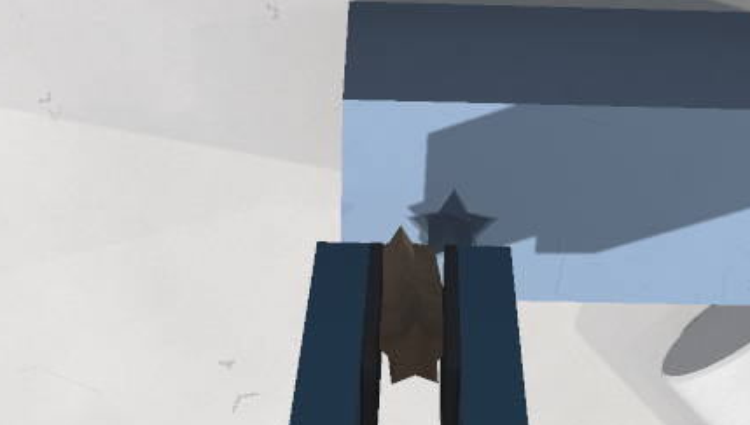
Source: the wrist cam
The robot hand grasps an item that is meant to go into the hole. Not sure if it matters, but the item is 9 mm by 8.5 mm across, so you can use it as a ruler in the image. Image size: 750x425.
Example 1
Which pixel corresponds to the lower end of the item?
(400, 256)
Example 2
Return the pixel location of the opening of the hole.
(451, 230)
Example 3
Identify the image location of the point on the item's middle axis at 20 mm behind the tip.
(412, 334)
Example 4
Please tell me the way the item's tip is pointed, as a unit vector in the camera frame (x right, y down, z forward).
[-0.08, -0.42, 0.90]
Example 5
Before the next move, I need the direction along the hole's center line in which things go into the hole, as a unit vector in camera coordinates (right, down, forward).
[-0.02, -0.44, 0.90]
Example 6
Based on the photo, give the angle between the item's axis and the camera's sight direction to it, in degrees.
28 degrees
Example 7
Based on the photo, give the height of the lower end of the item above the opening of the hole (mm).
8 mm
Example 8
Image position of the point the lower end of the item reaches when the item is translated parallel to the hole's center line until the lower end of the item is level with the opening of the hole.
(399, 230)
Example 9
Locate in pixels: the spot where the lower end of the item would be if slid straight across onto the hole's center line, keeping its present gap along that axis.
(453, 257)
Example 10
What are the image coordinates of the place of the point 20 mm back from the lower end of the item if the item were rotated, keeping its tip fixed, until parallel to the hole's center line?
(402, 337)
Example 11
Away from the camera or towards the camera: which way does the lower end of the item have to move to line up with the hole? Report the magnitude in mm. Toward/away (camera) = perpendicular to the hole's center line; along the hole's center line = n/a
away, 1 mm
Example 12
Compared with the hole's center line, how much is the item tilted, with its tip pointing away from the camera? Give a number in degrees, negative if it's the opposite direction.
1
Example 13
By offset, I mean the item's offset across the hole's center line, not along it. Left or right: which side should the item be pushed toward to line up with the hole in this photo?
right
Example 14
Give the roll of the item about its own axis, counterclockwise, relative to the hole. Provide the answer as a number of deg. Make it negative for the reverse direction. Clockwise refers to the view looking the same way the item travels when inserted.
1
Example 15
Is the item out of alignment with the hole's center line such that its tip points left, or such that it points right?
left
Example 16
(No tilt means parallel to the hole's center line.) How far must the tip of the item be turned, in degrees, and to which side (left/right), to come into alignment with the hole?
3 degrees, right
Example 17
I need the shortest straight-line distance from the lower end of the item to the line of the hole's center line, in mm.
7 mm
